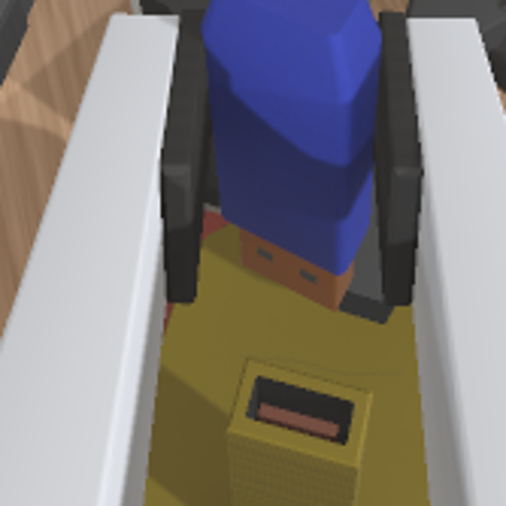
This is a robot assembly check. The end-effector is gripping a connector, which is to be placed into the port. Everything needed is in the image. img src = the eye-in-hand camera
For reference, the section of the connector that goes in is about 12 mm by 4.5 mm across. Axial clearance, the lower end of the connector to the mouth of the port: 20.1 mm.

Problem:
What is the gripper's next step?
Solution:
Twist the connector 13° counterclockwise, as seen from its tail end. Move the connector 1 mm right and 8 mm to the near side. Then push it straight in.
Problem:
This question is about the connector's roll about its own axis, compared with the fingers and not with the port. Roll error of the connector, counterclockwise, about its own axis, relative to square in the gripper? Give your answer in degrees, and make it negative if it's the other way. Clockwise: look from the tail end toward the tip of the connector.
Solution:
-27
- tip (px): [296, 271]
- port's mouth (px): [300, 409]
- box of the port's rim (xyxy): [244, 374, 355, 446]
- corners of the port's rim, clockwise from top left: [256, 374], [355, 402], [346, 446], [244, 417]
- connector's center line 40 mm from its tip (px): [291, 67]
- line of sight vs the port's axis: 19°
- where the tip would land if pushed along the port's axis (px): [295, 343]
